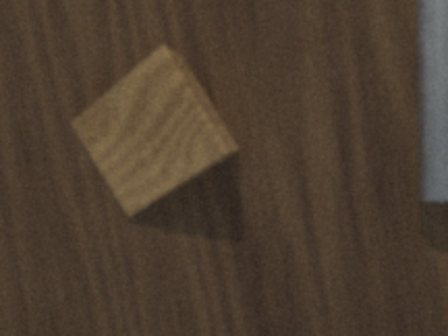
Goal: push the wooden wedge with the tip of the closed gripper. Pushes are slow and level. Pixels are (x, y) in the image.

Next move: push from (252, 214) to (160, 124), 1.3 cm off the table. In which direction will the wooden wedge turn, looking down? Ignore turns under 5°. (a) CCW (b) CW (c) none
c
